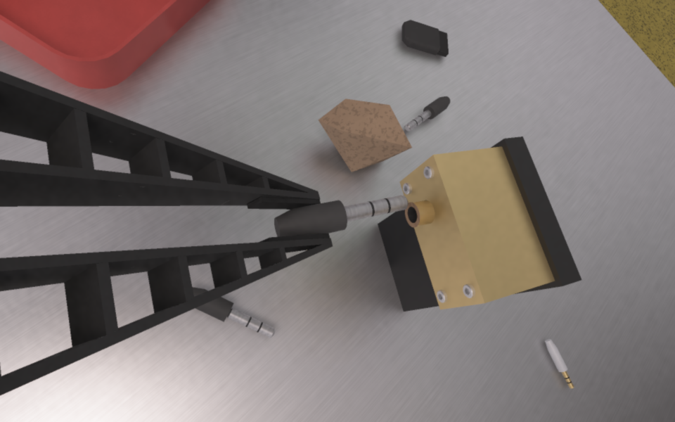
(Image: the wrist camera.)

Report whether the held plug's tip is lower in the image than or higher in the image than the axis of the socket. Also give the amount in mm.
Higher, 5.9 mm
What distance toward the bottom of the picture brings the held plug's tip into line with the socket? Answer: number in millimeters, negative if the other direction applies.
5.9
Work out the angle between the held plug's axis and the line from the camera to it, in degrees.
59°
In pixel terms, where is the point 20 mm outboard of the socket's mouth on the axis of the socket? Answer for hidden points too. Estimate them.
(371, 222)
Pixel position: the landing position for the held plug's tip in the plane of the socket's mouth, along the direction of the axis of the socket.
(408, 201)
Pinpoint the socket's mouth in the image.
(412, 214)
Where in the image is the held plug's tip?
(405, 201)
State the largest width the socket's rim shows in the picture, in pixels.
17 px
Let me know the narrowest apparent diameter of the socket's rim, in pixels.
9 px
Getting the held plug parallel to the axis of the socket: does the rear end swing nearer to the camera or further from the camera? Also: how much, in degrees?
Nearer, 2°
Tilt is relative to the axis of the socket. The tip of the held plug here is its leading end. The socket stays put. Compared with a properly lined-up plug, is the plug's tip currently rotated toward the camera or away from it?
The tip is rotated 2° toward the camera.
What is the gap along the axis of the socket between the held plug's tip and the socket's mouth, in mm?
1.7 mm
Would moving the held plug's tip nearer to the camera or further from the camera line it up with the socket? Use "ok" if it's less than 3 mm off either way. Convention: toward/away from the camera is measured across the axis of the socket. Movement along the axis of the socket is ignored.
ok
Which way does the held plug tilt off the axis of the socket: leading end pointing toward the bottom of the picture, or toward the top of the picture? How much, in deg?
Up, 2°
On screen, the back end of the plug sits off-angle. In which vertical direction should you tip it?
Up
